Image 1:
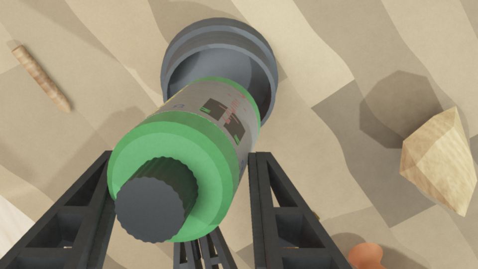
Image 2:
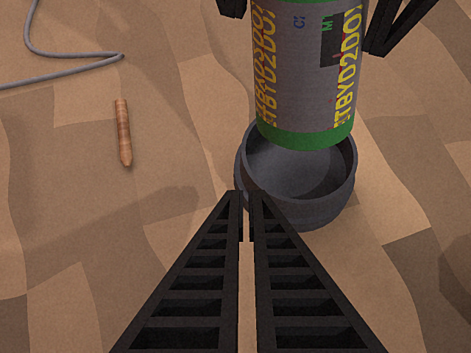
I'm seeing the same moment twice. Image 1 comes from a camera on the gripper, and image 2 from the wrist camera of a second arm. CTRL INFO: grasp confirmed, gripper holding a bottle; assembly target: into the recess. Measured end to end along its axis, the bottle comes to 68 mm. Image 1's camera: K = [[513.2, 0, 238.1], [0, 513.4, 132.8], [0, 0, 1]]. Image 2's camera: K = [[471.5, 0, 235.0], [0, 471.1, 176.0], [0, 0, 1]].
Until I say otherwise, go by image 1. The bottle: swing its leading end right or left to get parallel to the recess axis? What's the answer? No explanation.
left

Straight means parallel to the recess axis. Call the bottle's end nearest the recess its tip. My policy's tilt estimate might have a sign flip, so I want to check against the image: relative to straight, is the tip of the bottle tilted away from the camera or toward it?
The tip is tilted away from the camera.

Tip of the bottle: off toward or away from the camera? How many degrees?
Away, 15°

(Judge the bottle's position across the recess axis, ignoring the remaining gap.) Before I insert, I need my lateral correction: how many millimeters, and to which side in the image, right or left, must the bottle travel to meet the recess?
0.9 mm, right

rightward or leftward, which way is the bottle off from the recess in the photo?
leftward
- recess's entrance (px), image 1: [219, 96]
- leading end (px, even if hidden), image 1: [216, 119]
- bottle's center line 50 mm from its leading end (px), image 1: [174, 176]
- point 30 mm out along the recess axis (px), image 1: [218, 143]
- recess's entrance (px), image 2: [299, 151]
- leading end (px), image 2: [304, 124]
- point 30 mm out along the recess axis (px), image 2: [315, 95]
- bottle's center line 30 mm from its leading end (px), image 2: [307, 35]
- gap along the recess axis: 15.5 mm
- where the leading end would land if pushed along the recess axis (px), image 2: [296, 151]
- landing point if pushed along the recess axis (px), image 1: [216, 97]

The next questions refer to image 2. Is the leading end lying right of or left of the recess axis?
left

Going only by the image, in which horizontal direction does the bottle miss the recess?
Leftward
